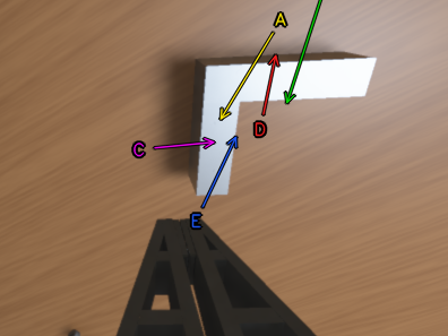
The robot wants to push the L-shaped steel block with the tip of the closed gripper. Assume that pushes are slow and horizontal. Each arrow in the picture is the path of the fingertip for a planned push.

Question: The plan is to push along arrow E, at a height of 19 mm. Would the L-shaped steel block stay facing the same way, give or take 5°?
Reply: Yes

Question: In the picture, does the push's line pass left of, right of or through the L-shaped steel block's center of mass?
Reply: Through it

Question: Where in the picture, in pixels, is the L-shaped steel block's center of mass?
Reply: (247, 105)

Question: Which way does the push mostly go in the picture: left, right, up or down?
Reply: up
